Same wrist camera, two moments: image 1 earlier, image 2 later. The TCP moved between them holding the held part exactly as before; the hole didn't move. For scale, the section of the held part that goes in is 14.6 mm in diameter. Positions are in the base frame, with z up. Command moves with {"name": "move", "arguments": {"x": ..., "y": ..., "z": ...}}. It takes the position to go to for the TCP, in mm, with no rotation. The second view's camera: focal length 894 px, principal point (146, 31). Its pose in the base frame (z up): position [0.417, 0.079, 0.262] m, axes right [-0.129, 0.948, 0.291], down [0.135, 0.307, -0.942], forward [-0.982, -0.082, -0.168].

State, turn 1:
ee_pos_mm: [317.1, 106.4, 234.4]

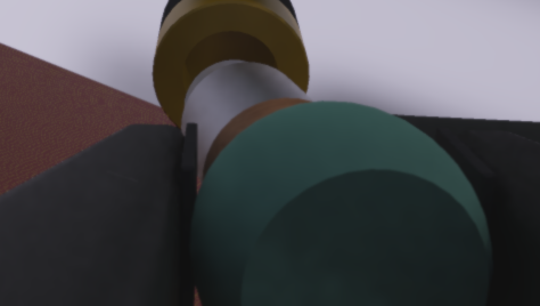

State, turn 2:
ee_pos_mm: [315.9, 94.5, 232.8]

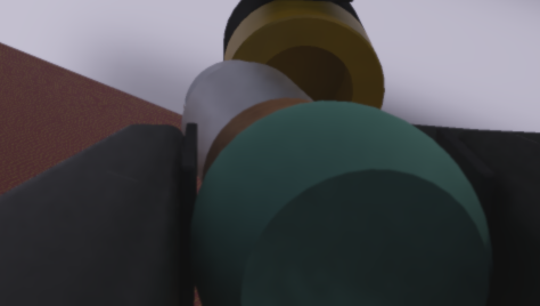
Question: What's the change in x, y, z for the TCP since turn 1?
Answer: [-1.2, -11.9, -1.6]
